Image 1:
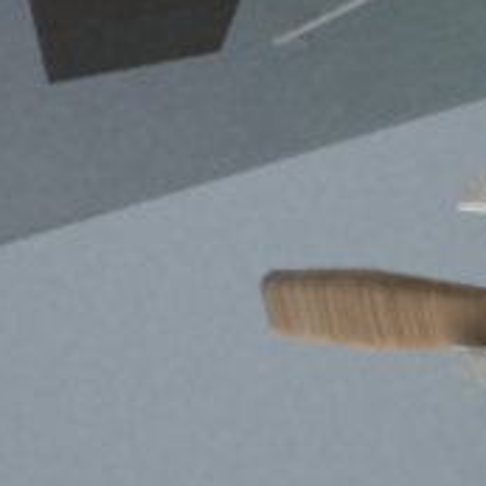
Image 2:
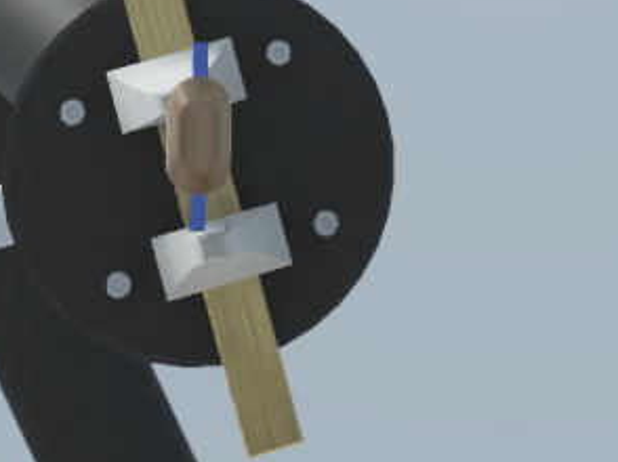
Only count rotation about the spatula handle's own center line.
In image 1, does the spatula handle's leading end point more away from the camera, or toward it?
away
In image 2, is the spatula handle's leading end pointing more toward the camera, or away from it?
toward
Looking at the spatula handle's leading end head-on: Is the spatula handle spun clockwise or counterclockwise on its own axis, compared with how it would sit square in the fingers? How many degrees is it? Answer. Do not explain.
clockwise, 16°
